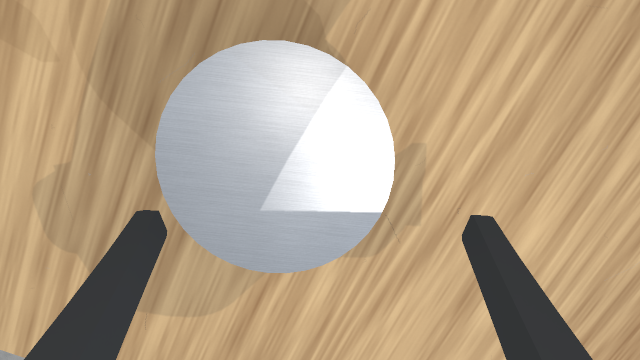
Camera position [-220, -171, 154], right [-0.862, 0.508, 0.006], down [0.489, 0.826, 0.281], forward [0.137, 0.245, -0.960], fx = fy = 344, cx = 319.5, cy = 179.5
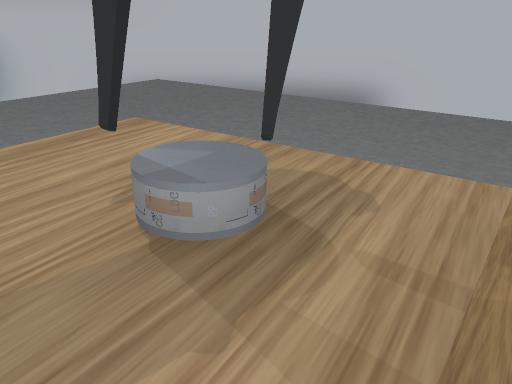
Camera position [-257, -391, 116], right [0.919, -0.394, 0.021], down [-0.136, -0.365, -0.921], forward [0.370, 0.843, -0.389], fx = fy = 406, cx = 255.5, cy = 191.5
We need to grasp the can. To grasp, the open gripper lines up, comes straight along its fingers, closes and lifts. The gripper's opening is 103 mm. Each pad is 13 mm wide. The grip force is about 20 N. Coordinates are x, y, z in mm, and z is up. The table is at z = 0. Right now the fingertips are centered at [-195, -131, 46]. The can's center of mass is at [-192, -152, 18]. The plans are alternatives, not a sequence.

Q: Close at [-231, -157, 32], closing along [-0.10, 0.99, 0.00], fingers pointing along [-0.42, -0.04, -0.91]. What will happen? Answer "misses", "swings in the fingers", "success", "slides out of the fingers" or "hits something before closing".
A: slides out of the fingers

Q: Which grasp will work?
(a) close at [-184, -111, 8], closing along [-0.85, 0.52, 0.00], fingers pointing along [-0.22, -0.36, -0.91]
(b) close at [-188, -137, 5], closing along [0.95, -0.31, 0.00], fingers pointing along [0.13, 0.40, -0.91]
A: (b)

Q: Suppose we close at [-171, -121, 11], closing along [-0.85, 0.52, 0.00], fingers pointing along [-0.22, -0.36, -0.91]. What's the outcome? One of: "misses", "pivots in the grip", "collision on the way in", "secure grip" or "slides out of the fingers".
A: slides out of the fingers

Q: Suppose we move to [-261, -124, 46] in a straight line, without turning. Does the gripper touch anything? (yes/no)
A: no

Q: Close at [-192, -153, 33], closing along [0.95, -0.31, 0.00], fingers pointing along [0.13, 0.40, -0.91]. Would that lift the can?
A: Yes

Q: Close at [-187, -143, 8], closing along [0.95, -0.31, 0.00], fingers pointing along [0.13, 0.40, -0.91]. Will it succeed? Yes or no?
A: Yes
